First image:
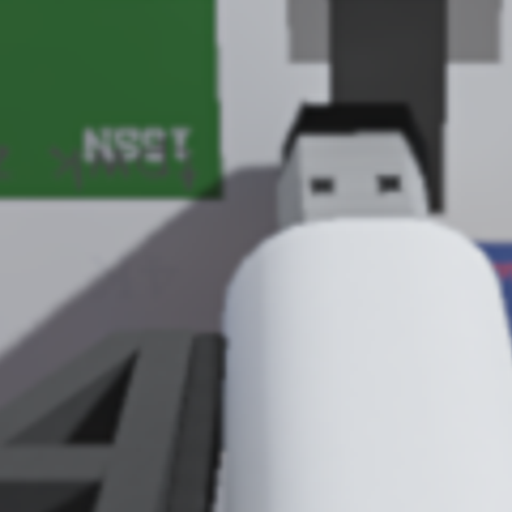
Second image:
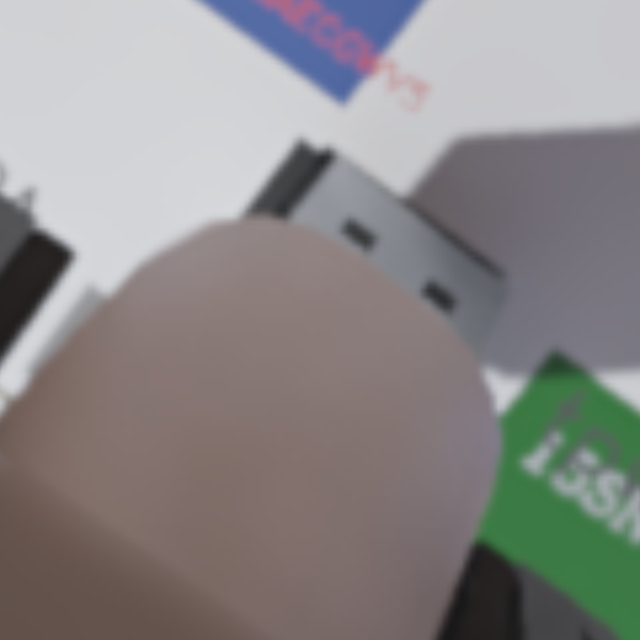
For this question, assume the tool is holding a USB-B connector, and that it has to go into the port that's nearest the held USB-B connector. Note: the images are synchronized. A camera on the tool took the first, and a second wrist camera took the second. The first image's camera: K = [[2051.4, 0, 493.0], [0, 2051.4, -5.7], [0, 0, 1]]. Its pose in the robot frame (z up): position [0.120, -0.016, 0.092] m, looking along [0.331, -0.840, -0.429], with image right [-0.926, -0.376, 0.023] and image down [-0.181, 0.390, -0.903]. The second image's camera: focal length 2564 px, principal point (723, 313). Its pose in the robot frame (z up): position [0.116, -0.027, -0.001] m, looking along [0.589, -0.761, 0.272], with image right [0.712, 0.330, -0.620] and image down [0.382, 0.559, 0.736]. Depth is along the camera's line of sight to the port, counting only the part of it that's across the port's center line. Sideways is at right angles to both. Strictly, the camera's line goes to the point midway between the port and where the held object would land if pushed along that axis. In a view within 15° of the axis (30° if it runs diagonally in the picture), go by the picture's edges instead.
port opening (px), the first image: (354, 161)
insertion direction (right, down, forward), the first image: [-0.04, -0.43, 0.90]
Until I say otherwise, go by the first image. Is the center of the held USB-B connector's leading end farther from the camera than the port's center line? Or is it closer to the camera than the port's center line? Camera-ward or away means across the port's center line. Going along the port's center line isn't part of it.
farther
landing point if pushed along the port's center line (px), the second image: (375, 274)
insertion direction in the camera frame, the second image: [-0.01, -0.35, 0.94]
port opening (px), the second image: (358, 285)
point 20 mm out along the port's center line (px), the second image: (276, 505)
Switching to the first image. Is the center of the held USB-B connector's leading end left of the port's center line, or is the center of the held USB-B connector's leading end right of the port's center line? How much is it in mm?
left, 0.2 mm
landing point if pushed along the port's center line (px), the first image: (350, 172)
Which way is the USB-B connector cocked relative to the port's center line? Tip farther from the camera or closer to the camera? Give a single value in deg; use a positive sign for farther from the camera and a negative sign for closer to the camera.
+1
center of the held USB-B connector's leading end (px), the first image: (349, 190)
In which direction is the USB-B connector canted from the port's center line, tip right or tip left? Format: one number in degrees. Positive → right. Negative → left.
-4
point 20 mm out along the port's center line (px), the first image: (345, 371)
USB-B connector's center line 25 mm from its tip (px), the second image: (198, 562)
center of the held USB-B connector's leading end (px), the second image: (368, 292)
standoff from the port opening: 2.0 mm
